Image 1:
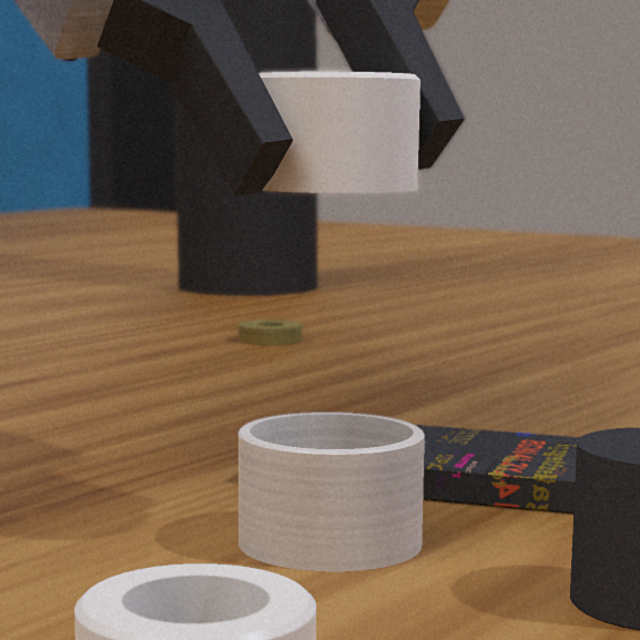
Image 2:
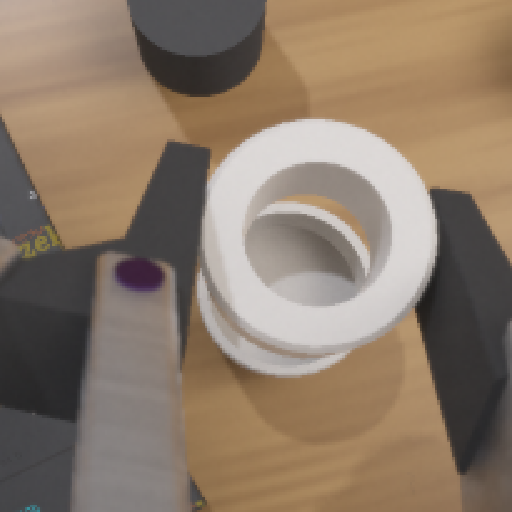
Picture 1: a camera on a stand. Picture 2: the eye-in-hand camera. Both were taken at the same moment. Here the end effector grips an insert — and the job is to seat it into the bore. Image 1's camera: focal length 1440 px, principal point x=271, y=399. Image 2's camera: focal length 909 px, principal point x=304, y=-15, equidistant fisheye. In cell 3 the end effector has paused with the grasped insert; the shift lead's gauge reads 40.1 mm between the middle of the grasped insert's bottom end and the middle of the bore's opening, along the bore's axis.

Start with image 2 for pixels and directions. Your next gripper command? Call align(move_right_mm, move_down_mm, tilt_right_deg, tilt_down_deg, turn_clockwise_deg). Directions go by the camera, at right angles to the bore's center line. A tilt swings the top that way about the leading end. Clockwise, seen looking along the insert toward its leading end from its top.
align(-0.1, 0.0, 0, 0, 0)
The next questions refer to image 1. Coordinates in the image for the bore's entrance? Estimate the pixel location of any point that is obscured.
x=331, y=430
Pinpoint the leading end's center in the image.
x=333, y=189
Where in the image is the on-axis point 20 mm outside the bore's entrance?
x=332, y=312
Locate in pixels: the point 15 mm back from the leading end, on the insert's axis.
x=334, y=94
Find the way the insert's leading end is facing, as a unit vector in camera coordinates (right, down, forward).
[-0.01, 0.98, 0.19]
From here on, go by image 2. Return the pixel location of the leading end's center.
x=306, y=256
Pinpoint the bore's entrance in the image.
x=287, y=288
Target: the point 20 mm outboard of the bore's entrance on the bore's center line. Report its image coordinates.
x=295, y=274
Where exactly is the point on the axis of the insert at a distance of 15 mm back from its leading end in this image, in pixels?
x=315, y=237
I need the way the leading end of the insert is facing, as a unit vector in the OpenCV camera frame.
[-0.07, 0.43, 0.90]
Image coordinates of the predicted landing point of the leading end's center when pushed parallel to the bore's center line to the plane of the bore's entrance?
x=288, y=288
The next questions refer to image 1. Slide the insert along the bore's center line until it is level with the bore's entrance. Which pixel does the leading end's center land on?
x=330, y=430
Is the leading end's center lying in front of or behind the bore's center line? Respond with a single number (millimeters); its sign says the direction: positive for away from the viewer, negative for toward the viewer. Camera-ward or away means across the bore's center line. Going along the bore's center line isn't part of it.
0
